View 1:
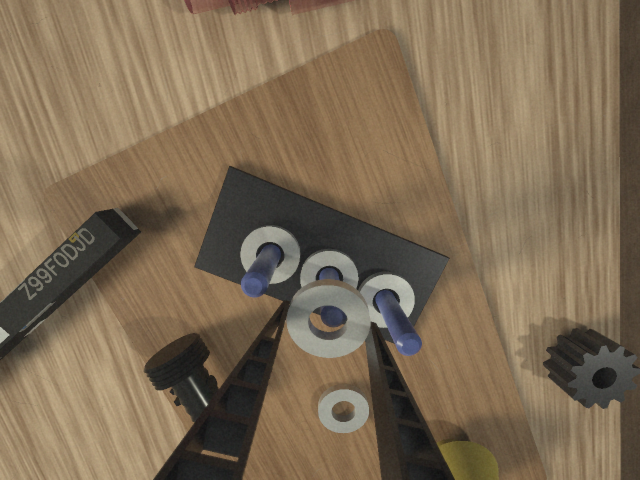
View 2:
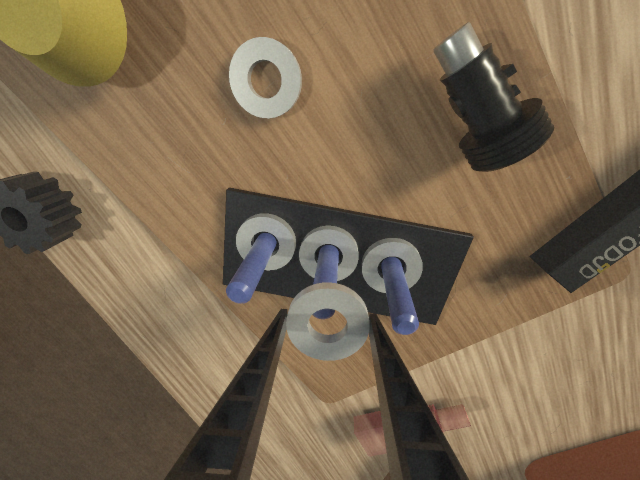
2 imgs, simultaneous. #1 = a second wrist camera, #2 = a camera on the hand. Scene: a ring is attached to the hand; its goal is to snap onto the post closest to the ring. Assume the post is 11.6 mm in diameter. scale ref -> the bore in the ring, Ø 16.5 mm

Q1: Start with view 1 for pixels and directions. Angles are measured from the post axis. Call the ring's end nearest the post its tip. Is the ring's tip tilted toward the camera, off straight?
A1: Yes.

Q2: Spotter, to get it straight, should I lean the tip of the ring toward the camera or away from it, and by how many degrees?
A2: Away from the camera, 5.9°

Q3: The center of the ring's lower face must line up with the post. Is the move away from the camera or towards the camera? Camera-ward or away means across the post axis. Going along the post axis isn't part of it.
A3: away

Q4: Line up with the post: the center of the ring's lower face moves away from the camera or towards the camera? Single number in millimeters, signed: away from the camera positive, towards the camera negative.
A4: 2

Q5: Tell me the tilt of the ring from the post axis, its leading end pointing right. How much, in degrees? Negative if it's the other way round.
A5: 4.1

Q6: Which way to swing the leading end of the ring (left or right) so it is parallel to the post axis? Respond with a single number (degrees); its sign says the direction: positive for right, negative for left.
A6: -4.1
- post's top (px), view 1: [333, 317]
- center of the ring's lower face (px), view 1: [328, 315]
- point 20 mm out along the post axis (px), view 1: [336, 341]
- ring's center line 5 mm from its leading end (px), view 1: [328, 321]
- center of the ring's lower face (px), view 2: [328, 318]
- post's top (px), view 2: [321, 311]
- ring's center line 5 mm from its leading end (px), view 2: [327, 325]
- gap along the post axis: 2 mm
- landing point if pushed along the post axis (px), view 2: [328, 314]
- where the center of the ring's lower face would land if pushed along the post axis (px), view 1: [328, 312]

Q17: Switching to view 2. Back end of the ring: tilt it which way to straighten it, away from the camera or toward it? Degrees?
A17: Away from the camera, 7.1°

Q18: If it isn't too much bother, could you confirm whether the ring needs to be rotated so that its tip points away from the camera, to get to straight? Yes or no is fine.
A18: No
